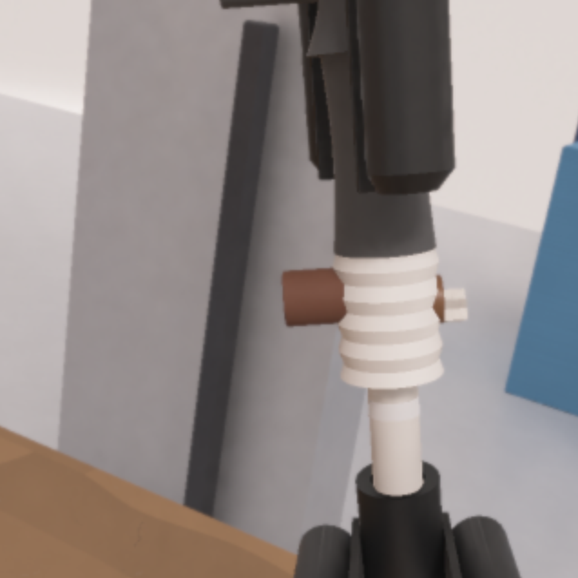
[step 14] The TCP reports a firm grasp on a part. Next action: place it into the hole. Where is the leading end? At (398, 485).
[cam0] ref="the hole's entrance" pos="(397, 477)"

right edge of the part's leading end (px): (422, 484)
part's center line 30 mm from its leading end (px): (383, 226)
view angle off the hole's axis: 61°
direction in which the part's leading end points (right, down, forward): [0.07, 0.97, 0.24]
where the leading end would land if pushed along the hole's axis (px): (398, 493)
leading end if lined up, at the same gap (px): (396, 470)
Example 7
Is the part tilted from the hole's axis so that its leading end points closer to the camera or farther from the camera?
closer
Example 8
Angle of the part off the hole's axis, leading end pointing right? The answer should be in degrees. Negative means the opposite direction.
-1
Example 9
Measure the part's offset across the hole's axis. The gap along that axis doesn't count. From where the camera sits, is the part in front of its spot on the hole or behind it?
in front
